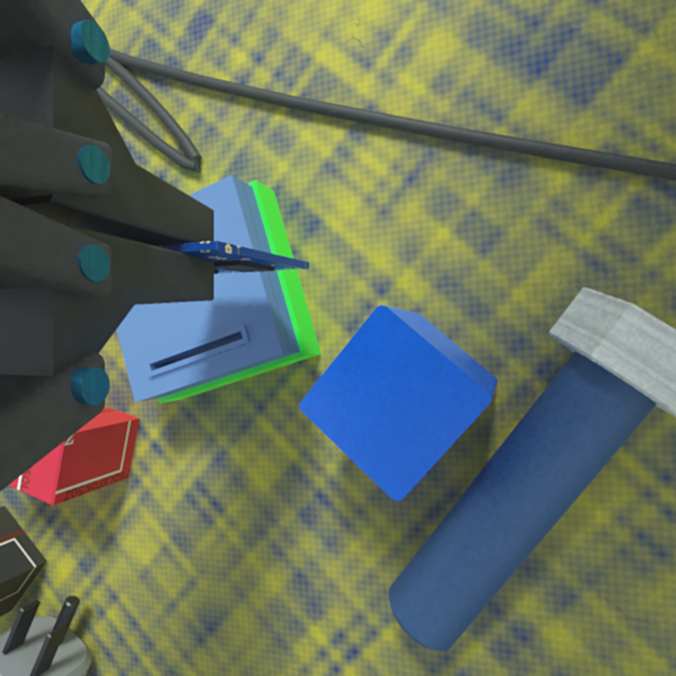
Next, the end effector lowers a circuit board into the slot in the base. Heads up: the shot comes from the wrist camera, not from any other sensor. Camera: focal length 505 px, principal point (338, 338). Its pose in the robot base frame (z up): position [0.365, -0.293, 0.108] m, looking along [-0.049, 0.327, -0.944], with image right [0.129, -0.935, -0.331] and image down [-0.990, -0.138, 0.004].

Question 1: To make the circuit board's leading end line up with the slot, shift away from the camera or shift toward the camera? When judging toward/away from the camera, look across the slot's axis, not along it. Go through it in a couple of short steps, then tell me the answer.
Leading end at (252, 268), slot at (194, 351)
Gap along the axis ≈ 7.3 mm
Pushed straight in, it lands at (266, 272)
Its miss has a component of 66.3 px toward the camera
Scale that way ≈ 3.34 px/mm
Offset = 66.3 / 3.34 = 19.9 mm
=> away

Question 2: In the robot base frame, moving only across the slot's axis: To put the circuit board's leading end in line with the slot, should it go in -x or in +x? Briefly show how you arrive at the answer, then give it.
Move down in the image ≈ 22.2 mm, along [-1.00, -0.05, 0.00]
Move away from the camera ≈ 19.9 mm, along [-0.05, 1.00, 0.00]
x: 22.2 × -1.0 + 19.9 × -0.05 = -23.2 mm
=> -x

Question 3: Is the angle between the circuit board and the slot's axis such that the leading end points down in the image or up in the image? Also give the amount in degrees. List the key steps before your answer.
Leading end at (252, 268)
10 mm back along its center line: (230, 265)
If it were straight, that would be at (230, 263)
The difference has a component of 2.1 px down in the image
At about 4.52 px/mm, that's 2.1 / 4.52 = 0.5 mm
Its rear end leans asin(0.5 / 10) = 3° that way, so its leading end points up in the image
=> up, 3°

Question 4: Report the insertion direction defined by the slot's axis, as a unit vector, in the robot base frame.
[0.00, 0.00, -1.00]

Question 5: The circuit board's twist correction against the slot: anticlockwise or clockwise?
The twist correction is anticlockwise.

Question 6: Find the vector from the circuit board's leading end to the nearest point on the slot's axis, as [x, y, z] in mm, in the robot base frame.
[-23.2, 18.7, 0.0]
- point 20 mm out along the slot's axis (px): (142, 354)
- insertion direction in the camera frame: [0.33, 0.00, 0.94]
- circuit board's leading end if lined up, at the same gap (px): (177, 352)
